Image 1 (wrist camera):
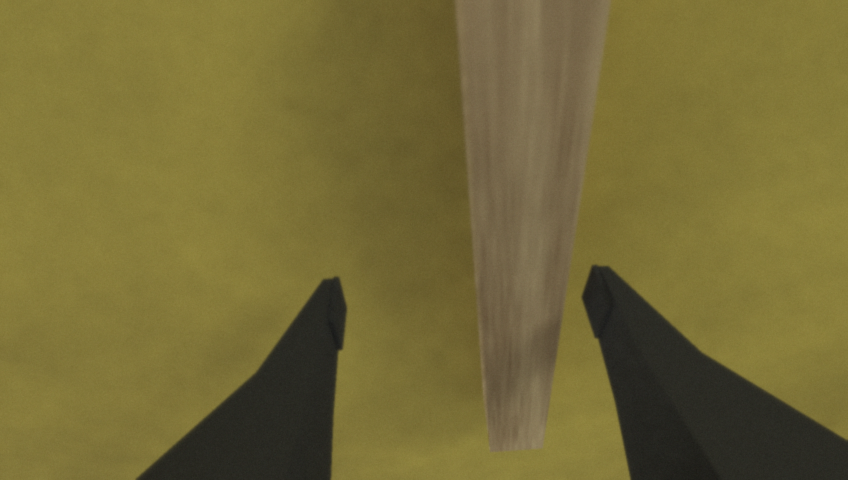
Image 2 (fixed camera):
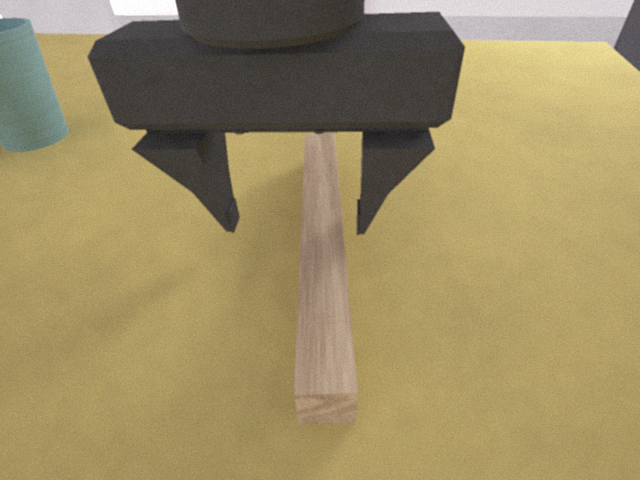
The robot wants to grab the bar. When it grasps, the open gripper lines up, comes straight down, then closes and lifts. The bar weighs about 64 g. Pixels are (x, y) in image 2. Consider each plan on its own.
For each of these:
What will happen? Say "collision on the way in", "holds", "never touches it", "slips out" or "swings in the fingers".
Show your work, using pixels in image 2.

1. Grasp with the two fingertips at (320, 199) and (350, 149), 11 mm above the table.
Way in: a finger hits the bar at (329, 185).
Answer: collision on the way in

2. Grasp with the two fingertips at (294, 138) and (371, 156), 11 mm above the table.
Way in: clear.
The fingers overlap it by 13 mm from their tips.
They meet a corner or a slope.
That's too steep for friction to hold.
Answer: slips out

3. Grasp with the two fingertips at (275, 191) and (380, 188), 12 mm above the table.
Way in: clear.
The fingers overlap it by 12 mm from their tips.
Width at the pads: 21 mm
Once gripped, the pads press on it head-on.
Weight: about 64 g
Center of mass: (322, 233), 43 mm horizontally from the middle of where it's gripped
The pads can hold that.
Answer: holds

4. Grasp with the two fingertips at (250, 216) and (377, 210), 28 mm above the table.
Way in: clear.
Between the pads: nothing. They close 4 mm short of it.
Answer: never touches it

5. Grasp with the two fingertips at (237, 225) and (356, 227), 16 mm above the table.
Way in: clear.
The fingers overlap it by 8 mm from their tips.
Width at the pads: 21 mm
Once gripped, the pads press on it head-on.
Weight: about 64 g
Center of mass: (322, 233), 2 mm horizontally from the middle of where it's gripped
The pads can hold that.
Answer: holds

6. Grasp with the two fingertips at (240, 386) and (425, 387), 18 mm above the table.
Way in: clear.
The fingers overlap it by 6 mm from their tips.
Width at the pads: 21 mm
Once gripped, the pads press on it head-on.
Weight: about 64 g
Center of mass: (322, 233), 95 mm horizontally from the middle of where it's gripped
The pads can hold that.
Answer: holds
